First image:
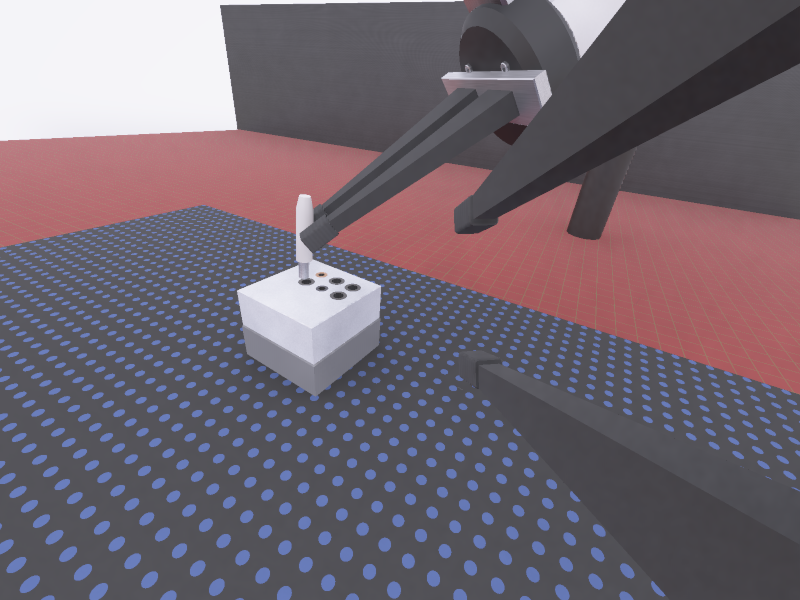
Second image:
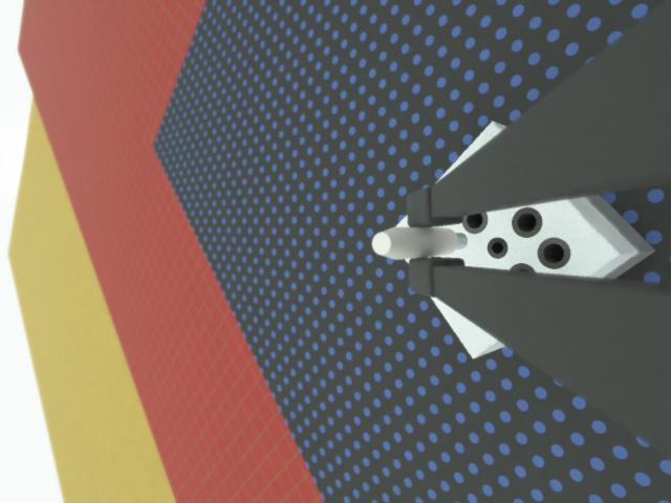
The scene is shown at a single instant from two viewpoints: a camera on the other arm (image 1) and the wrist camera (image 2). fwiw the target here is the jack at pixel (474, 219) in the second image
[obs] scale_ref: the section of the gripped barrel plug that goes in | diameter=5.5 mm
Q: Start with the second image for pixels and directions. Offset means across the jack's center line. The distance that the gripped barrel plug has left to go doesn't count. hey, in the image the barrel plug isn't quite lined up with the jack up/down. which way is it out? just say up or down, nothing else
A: down
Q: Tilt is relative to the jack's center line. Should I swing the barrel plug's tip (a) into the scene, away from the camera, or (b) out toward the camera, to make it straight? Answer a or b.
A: b
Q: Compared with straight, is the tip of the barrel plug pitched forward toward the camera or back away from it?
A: The tip is pitched back away from the camera.
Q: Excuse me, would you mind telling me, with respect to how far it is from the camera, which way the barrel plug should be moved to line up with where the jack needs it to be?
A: Nearer the camera
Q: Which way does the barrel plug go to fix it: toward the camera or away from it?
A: Toward the camera, 1.3 mm.
